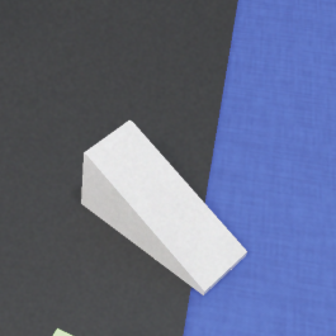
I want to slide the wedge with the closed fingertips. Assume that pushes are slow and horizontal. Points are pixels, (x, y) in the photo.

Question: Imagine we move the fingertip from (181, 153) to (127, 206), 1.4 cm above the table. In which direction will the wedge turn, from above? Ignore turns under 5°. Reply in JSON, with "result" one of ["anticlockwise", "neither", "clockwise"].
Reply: {"result": "anticlockwise"}
